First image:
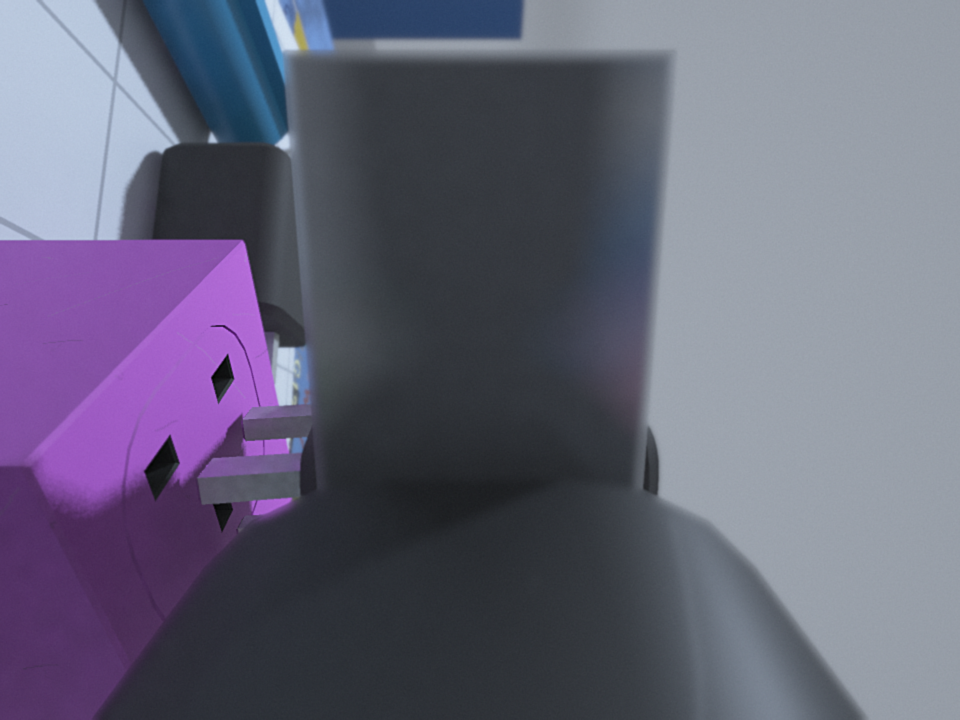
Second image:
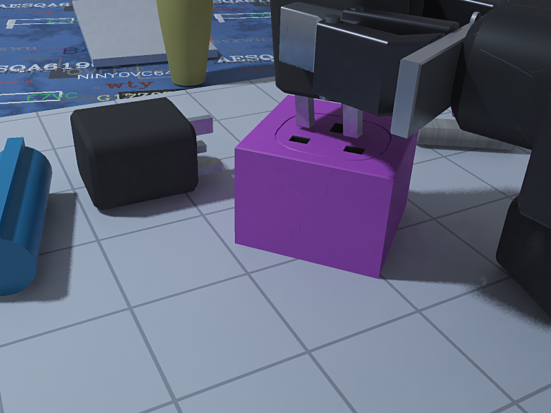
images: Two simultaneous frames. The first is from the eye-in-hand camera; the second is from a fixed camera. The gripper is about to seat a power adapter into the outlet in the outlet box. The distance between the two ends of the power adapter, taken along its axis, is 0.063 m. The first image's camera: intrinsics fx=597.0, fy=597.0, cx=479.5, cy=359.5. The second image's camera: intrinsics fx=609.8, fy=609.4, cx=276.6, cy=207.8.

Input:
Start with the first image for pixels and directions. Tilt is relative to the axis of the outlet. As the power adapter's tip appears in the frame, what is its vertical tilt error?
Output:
Tip tilted down

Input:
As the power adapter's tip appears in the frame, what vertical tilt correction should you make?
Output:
Tip tilted up

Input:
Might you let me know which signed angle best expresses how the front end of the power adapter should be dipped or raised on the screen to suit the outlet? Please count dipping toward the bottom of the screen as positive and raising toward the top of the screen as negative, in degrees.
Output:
-4°

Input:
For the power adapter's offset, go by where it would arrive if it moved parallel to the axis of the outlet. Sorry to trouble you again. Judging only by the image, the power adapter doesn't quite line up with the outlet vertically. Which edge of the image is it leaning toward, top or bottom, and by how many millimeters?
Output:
Bottom, 6 mm

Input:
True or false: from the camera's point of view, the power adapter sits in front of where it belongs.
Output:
False

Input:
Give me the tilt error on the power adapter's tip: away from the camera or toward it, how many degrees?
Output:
Toward the camera, 5°
